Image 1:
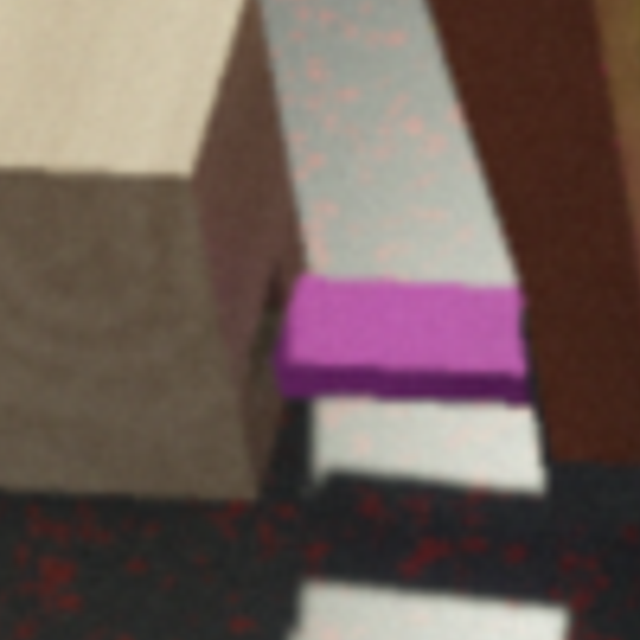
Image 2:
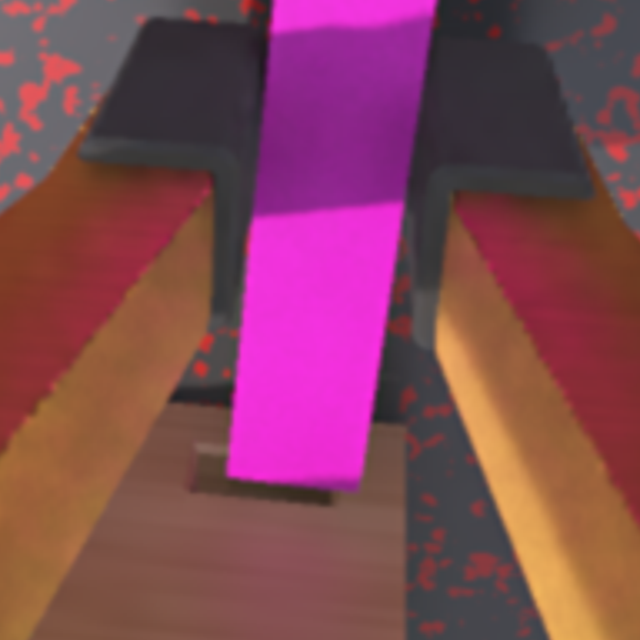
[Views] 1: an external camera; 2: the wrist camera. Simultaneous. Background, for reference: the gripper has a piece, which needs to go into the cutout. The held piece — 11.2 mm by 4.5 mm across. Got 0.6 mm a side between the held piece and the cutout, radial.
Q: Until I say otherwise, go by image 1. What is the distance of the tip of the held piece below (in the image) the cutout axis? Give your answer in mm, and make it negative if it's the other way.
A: 0
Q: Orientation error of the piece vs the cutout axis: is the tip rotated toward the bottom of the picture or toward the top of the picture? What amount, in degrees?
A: 0°
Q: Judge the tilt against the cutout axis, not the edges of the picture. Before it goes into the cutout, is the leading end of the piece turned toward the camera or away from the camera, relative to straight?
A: away
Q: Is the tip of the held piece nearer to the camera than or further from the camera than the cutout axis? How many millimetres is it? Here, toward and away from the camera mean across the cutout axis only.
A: 4 mm nearer
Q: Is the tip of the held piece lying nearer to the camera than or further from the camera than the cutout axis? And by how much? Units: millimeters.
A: 4 mm nearer
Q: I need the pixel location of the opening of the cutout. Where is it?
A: [268, 332]
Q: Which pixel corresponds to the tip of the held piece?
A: [291, 336]
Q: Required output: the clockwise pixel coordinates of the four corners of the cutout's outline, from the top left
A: [277, 263], [286, 309], [260, 401], [251, 355]
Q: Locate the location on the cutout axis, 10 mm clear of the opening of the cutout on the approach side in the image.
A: [376, 337]
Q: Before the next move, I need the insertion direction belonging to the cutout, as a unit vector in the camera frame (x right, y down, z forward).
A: [-1.00, -0.05, 0.04]
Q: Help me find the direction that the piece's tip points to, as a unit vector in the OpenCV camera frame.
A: [-0.99, -0.06, 0.11]
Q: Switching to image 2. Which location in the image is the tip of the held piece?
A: [294, 466]
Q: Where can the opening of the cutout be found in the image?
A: [263, 474]
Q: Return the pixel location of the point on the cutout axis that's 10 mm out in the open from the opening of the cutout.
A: [269, 380]
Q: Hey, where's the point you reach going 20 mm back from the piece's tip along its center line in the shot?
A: [318, 273]
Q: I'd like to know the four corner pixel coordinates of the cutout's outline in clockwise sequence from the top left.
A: [199, 447], [334, 461], [331, 502], [190, 487]
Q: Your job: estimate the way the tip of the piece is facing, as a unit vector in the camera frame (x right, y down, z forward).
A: [-0.09, 0.89, 0.44]
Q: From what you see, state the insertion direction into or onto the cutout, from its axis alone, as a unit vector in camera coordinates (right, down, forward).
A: [-0.04, 0.92, 0.40]
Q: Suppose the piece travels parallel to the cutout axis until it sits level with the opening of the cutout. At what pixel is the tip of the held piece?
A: [292, 493]
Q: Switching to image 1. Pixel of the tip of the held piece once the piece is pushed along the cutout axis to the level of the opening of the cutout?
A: [259, 334]
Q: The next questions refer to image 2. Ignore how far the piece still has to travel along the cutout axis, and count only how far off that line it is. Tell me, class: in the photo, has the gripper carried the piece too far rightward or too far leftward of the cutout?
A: It has carried it too far rightward.
